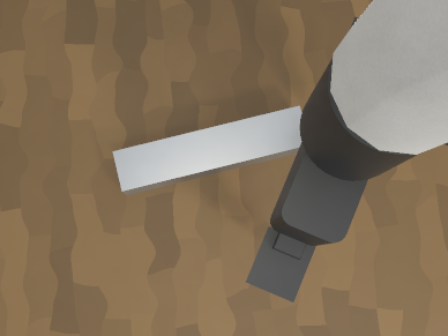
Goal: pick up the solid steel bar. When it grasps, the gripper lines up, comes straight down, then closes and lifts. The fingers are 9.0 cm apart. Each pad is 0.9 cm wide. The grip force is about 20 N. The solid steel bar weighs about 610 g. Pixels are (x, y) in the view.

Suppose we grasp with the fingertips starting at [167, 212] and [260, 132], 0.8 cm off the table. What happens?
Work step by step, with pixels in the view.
Way in: a finger hits the solid steel bar at [277, 124].
Answer: A finger hits the solid steel bar on the way in.
